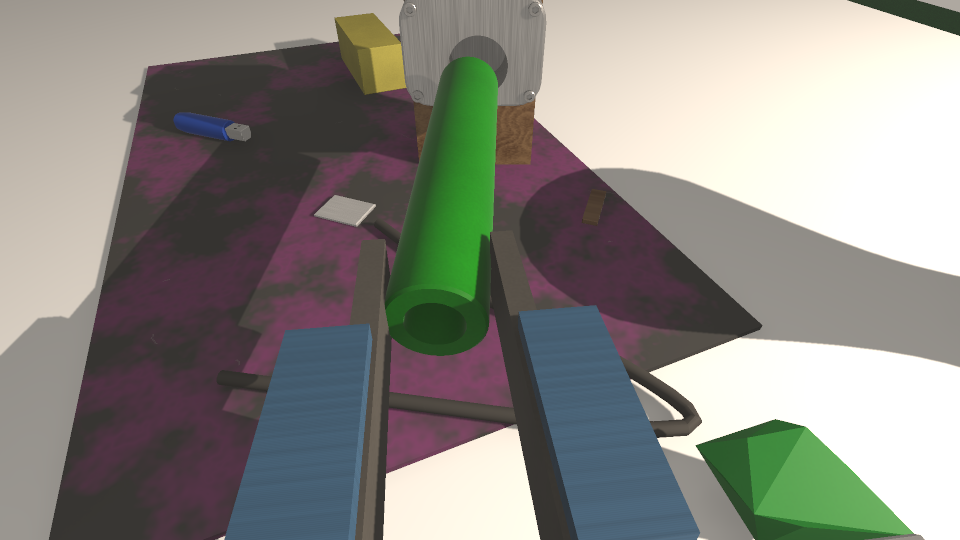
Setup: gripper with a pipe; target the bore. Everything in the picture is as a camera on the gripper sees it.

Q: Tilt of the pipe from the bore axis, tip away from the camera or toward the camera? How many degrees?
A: Toward, 1°
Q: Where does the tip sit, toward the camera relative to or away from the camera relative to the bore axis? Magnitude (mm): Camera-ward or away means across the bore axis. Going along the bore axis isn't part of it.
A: Away, 4.9 mm
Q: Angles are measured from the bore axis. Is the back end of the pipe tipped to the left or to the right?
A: left
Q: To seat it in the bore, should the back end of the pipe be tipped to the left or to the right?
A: right
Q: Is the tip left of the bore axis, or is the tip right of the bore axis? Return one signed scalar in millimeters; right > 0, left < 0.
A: -3.9
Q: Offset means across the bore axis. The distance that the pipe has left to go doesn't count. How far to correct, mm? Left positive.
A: -3.9 mm
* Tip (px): (468, 86)
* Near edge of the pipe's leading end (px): (469, 56)
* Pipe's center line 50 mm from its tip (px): (460, 141)
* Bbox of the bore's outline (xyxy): [448, 35, 507, 95]
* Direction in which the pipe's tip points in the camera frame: [0.04, -0.68, 0.73]
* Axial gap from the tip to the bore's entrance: 10.6 mm
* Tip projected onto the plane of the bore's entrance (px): (469, 77)
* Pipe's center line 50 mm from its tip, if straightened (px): (466, 140)
